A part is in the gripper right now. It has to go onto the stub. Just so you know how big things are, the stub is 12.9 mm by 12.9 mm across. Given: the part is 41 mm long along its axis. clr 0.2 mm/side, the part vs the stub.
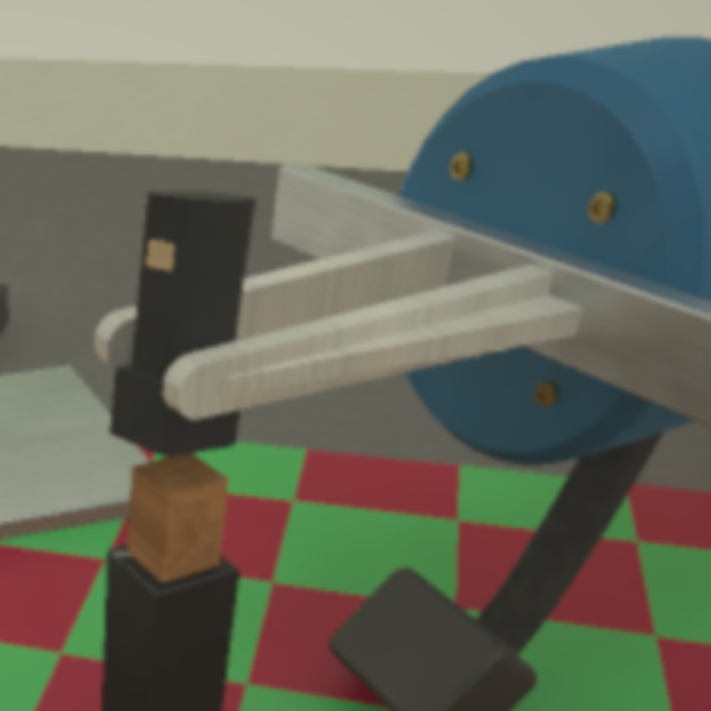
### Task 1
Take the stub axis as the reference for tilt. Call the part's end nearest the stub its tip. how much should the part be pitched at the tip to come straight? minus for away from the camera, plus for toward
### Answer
-11°
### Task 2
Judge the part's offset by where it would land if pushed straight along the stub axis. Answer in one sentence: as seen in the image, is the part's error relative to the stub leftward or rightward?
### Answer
Its error is leftward.
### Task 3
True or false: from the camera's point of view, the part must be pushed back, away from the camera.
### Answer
False
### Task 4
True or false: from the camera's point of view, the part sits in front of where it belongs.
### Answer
False
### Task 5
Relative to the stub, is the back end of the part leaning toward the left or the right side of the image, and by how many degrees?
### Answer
Toward the right side, 3 degrees
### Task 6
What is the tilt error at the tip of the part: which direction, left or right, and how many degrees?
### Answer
Left, 3°
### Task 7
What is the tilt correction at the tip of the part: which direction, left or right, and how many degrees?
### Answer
Right, 3°
